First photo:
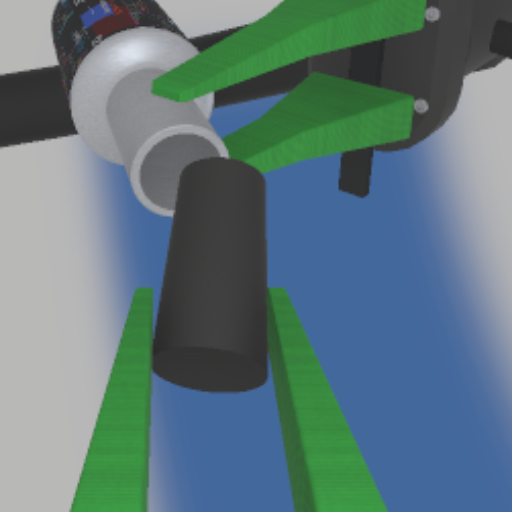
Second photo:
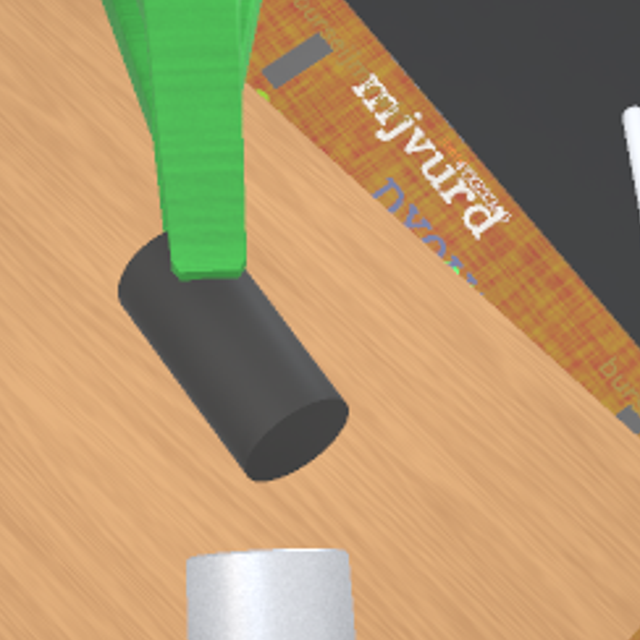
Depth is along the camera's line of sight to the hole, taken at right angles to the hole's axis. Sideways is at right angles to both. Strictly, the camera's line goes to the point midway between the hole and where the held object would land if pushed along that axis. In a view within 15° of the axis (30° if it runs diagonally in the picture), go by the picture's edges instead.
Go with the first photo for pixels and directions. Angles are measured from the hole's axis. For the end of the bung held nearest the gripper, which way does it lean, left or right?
left

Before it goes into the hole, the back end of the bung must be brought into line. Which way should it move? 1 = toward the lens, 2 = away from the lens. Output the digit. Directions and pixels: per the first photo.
1

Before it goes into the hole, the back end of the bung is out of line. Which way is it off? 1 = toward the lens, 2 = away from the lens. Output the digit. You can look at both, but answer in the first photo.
2

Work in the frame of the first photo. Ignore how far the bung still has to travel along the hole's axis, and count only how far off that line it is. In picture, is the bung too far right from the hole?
Yes

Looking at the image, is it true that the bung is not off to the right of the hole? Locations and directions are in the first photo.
No

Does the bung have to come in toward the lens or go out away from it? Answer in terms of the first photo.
out

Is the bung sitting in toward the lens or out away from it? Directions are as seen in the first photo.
in

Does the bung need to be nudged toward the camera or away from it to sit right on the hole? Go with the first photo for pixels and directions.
Away from it
